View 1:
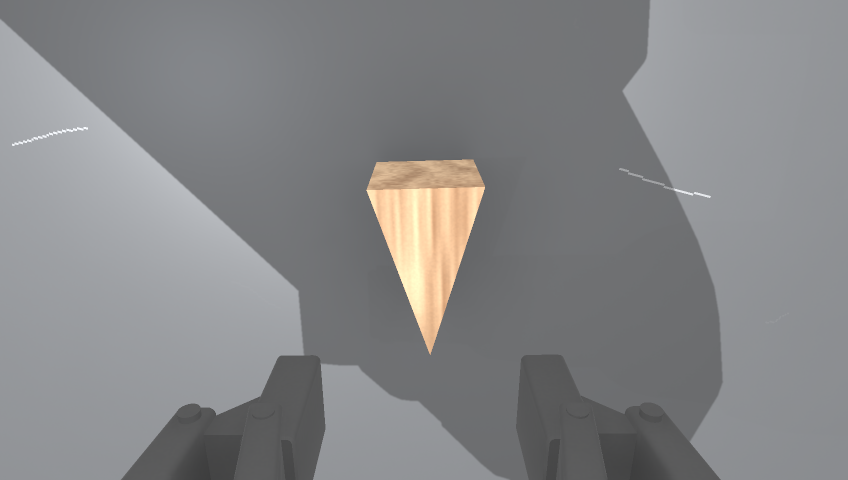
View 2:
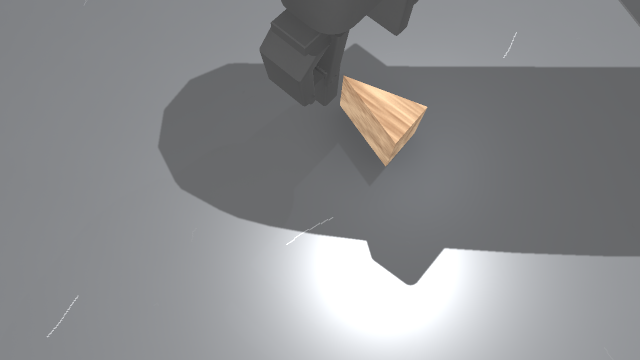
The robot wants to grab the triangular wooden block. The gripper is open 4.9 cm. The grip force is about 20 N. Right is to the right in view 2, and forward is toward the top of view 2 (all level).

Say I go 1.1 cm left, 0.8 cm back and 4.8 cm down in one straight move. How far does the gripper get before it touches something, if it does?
All the way
